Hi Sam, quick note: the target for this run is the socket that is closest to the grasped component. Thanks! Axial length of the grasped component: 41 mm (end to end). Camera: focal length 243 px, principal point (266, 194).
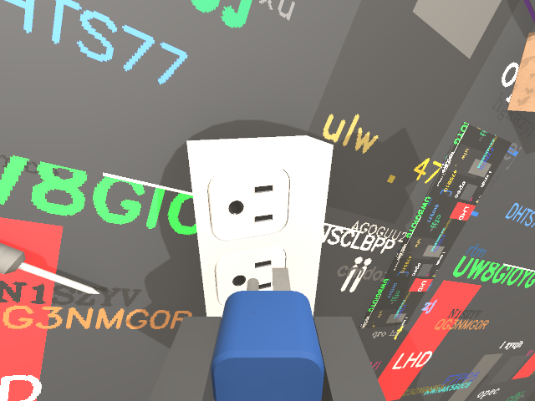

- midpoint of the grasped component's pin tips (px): (267, 282)
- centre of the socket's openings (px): (252, 277)
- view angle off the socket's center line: 44 degrees
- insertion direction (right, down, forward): [-0.31, -0.37, 0.88]
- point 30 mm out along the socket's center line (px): (274, 337)
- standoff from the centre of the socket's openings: 8.1 mm
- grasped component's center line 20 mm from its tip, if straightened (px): (285, 322)
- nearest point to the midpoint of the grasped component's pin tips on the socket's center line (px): (257, 290)
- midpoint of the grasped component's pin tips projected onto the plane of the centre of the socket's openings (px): (261, 269)

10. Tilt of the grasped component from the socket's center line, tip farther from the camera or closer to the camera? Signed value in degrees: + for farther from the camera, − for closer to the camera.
+10

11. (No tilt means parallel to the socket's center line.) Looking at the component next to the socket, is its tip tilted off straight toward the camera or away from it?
Its tip is tilted off away from the camera.

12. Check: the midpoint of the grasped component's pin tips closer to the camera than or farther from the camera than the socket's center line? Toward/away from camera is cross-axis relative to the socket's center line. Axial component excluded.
closer

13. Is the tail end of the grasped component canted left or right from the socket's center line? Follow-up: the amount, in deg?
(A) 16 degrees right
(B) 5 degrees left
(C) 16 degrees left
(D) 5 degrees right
C

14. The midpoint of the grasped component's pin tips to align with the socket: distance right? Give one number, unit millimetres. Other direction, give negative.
-5.3

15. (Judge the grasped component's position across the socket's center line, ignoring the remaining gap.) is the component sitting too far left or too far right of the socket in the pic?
too far right
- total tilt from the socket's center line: 19 degrees
